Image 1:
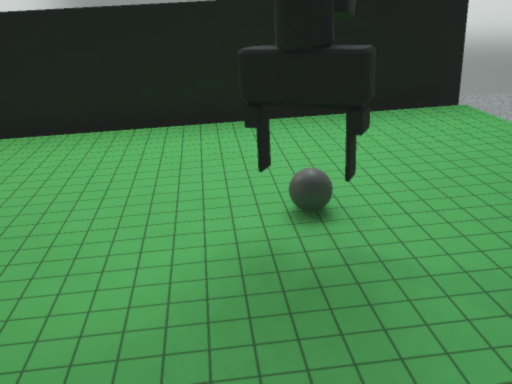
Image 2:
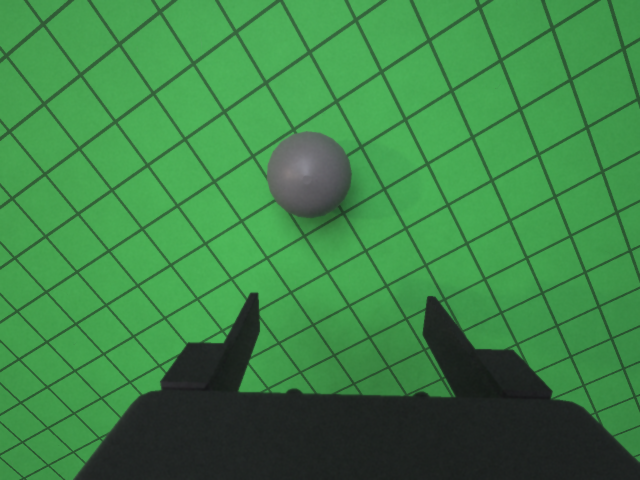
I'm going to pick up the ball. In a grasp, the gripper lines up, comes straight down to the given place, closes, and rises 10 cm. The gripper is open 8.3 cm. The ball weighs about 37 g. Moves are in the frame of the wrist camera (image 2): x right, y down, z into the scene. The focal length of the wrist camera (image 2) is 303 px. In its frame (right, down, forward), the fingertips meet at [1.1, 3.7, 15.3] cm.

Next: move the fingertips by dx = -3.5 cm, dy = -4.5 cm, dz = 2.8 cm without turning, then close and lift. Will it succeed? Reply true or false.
false
